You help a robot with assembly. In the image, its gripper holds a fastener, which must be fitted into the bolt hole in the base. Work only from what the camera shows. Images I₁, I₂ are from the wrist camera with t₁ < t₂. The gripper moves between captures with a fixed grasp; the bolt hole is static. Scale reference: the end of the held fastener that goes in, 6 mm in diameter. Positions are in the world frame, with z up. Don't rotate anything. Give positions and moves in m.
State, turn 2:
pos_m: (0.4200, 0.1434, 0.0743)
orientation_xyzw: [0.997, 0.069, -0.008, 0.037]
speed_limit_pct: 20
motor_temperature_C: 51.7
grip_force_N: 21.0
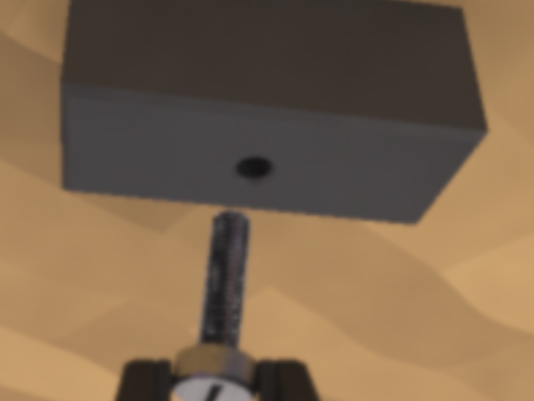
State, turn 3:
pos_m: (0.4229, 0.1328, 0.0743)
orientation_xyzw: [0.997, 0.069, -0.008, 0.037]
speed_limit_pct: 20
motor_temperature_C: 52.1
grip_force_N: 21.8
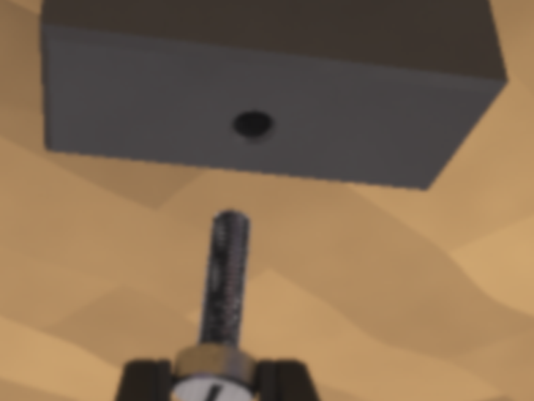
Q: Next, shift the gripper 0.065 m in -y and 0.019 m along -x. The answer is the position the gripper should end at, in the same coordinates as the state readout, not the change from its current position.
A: (0.4039, 0.0678, 0.0743)
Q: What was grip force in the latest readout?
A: 21.8 N
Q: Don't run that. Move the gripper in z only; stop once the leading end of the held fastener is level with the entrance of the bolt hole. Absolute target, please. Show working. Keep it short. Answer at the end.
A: Now at (0.4229, 0.1328, 0.0743)
Move by (0.0000, 0.0000, -0.0196)
x: 0.4229 + 0.0000 = 0.4229
y: 0.1328 + 0.0000 = 0.1328
z: 0.0743 - 0.0196 = 0.0547
So: (0.4229, 0.1328, 0.0547)
